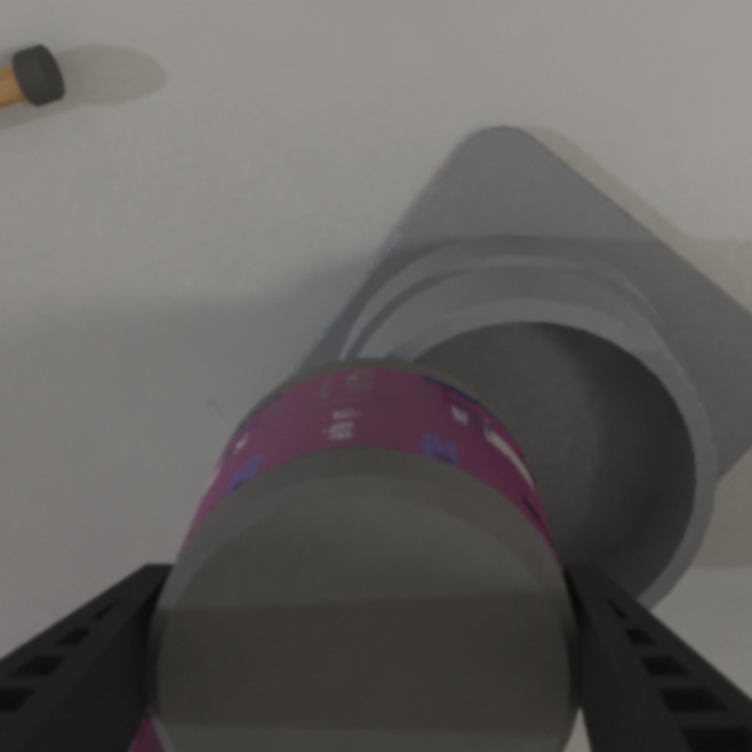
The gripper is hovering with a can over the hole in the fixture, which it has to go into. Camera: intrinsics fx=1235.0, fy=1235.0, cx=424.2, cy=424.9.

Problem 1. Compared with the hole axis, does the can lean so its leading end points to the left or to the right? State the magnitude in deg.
Left, 1°
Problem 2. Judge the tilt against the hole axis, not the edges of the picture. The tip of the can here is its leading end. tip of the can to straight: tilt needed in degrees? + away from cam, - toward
-2°
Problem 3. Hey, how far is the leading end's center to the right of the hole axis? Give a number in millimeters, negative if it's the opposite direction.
-26
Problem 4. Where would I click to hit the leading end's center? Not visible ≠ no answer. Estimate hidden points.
(375,511)
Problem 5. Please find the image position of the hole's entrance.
(522,489)
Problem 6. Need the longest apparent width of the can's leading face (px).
300 px
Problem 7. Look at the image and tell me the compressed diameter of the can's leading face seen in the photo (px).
278 px
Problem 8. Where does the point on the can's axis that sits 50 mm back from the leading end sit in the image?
(366,651)
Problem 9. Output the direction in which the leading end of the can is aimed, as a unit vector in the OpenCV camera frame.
[-0.01, -0.30, 0.95]
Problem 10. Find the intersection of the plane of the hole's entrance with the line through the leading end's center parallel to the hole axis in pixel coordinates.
(377,493)
